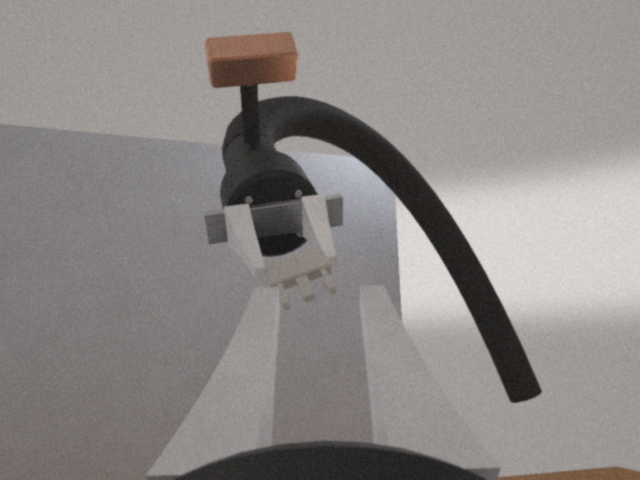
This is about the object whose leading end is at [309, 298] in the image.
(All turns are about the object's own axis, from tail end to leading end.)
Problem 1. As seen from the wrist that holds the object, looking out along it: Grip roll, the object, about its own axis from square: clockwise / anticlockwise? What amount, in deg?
11° clockwise
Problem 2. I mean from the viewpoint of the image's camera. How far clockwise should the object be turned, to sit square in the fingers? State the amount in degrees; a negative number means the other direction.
11
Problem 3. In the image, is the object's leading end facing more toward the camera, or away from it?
Toward
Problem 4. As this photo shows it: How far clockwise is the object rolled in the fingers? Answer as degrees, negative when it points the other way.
-11
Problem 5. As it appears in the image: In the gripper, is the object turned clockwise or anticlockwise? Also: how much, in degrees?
11° anticlockwise
